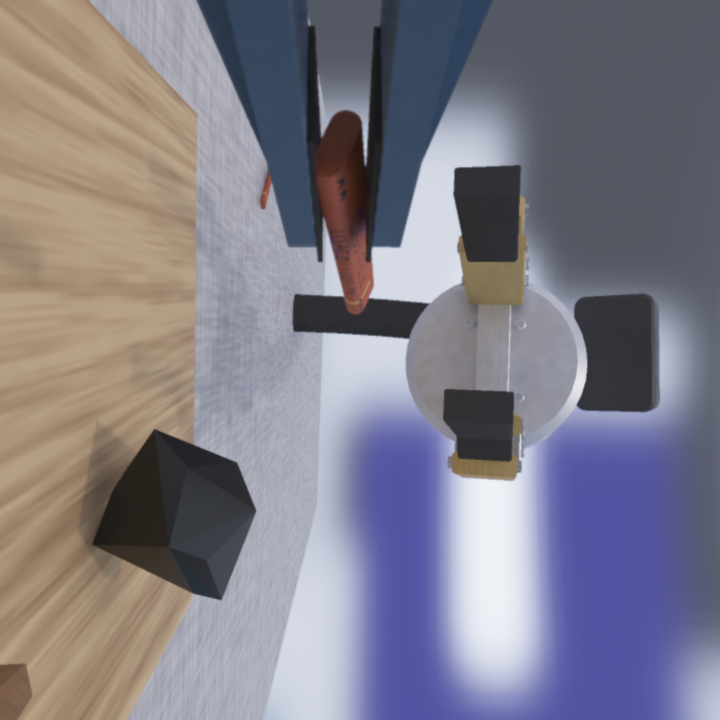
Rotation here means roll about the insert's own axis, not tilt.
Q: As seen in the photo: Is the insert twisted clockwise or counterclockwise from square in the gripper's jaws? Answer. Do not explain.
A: Clockwise
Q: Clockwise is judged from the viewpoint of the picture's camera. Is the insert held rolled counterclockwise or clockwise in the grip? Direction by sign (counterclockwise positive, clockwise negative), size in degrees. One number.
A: -24
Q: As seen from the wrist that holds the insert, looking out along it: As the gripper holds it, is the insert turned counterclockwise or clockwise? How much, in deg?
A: 24 deg clockwise
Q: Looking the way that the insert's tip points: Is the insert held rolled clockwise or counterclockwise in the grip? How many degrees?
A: 24 deg clockwise
